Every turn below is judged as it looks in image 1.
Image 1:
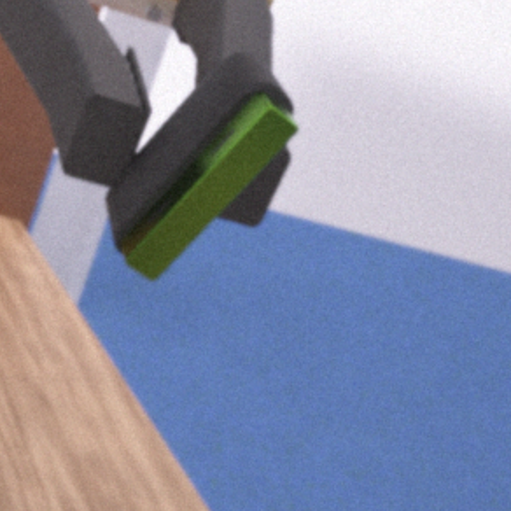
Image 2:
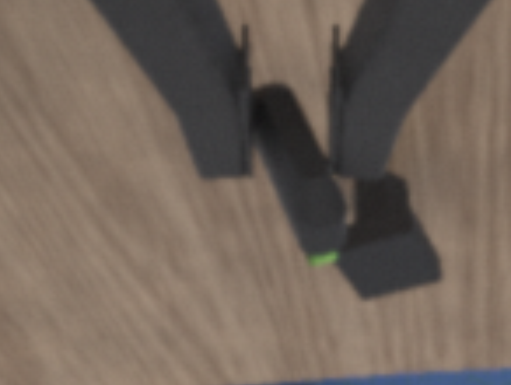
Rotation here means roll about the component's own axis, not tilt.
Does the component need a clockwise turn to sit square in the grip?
no
